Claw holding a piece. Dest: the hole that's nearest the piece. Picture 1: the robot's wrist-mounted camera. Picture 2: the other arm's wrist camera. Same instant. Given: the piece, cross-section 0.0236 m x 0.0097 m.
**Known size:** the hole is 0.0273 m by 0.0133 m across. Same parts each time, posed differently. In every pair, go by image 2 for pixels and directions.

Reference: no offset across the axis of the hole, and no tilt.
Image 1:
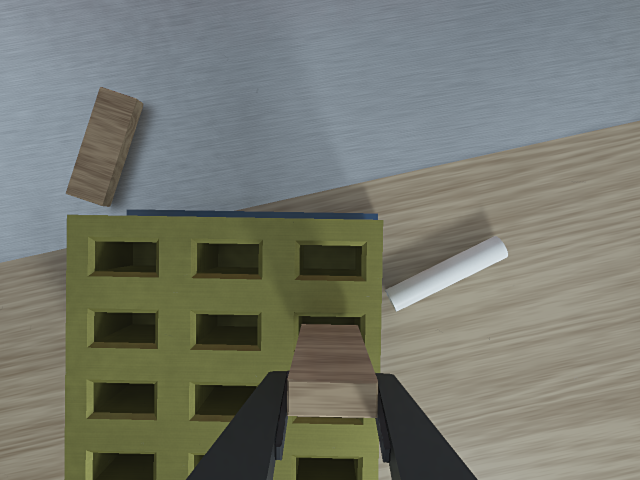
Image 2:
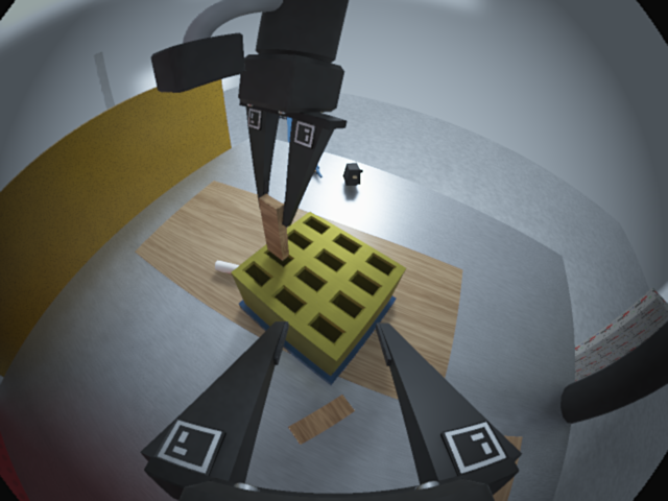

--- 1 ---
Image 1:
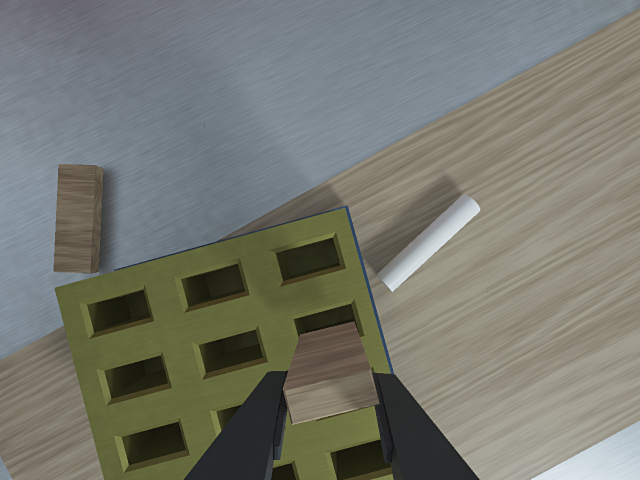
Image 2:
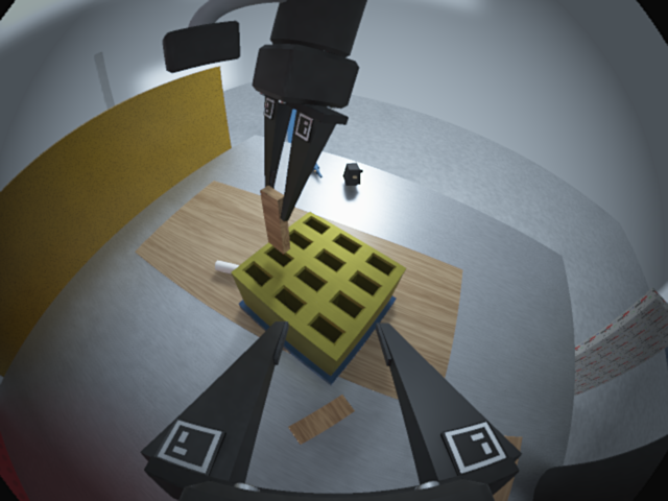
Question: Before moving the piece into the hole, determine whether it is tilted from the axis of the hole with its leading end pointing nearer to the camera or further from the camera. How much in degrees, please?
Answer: 0°
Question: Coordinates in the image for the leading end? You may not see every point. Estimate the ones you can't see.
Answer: (279, 245)
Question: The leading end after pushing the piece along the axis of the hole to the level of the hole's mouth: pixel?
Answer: (280, 253)
